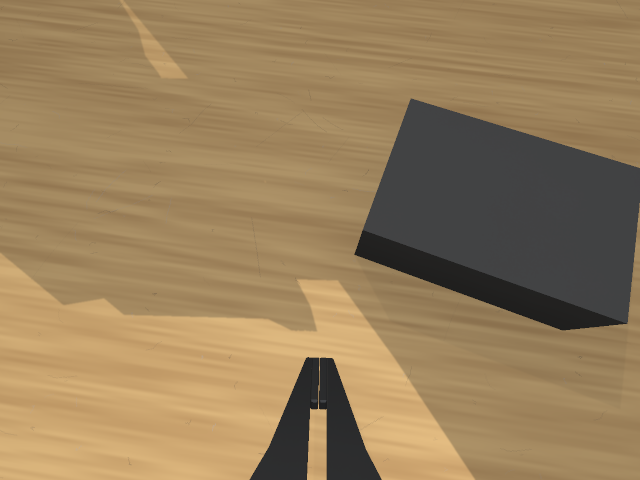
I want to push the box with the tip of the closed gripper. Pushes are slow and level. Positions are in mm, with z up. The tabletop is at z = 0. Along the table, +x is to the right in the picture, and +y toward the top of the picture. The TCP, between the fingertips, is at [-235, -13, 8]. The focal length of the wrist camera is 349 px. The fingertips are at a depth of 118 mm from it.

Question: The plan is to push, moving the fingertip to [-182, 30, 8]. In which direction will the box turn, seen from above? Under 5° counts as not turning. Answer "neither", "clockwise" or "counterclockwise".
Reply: neither

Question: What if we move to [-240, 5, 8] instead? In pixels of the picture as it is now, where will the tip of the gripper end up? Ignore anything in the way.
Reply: [304, 307]
